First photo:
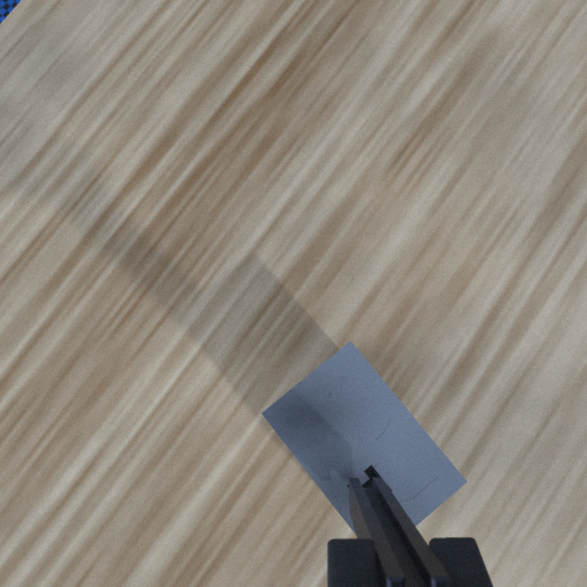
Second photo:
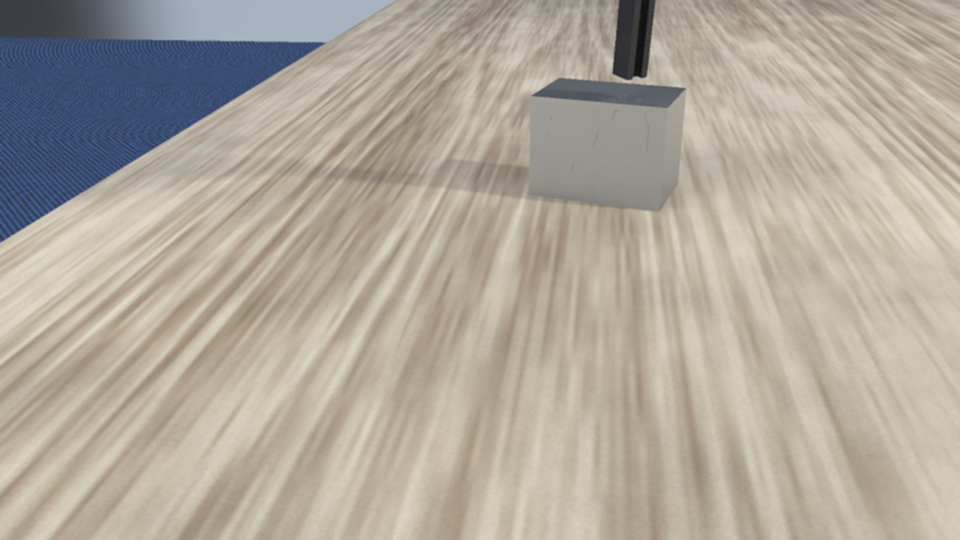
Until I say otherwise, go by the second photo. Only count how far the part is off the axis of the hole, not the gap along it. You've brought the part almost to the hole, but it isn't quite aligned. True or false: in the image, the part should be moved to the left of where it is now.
False
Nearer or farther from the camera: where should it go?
farther
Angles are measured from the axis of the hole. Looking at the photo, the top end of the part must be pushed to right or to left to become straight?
left
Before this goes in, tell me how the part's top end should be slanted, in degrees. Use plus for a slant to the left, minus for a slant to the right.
+2°
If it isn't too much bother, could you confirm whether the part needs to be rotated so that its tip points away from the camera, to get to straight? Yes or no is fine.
No
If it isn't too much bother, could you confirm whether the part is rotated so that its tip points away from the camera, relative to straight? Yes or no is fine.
Yes
